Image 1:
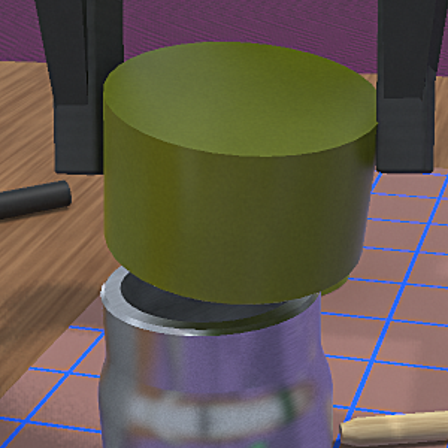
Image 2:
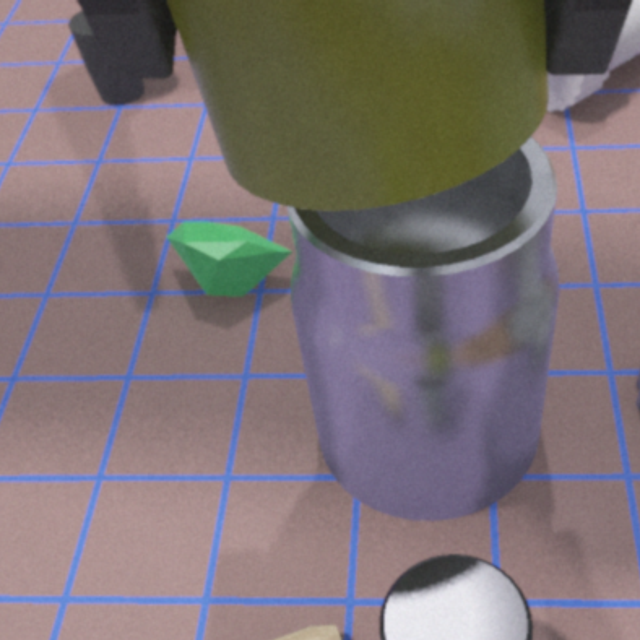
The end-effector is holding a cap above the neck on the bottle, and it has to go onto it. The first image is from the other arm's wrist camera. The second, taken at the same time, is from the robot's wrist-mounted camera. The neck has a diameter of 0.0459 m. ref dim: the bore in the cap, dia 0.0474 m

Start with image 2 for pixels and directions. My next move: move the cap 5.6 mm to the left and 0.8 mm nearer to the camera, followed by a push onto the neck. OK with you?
No. That move goes the wrong way. Tilt the cap's back end 7° to the right and 7° nearer to the camera, pivoting on its lower end. Move the cap 5.6 mm to the right and 0.8 mm nearer to the camera. Then guide it straight on.
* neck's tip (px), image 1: [210, 282]
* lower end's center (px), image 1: [234, 233]
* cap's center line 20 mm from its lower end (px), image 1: [240, 143]
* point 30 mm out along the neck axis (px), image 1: [204, 143]
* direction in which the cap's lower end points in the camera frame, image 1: [-0.06, 0.81, 0.58]
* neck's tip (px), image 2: [420, 177]
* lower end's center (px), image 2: [382, 117]
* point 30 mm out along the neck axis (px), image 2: [414, 5]
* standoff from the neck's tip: 11.6 mm
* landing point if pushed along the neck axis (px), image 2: [386, 176]
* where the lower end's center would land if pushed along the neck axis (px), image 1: [235, 285]
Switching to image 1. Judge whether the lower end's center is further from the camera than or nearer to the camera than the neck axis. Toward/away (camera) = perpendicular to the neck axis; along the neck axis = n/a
nearer
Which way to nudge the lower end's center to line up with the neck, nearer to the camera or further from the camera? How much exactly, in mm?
2.2 mm further
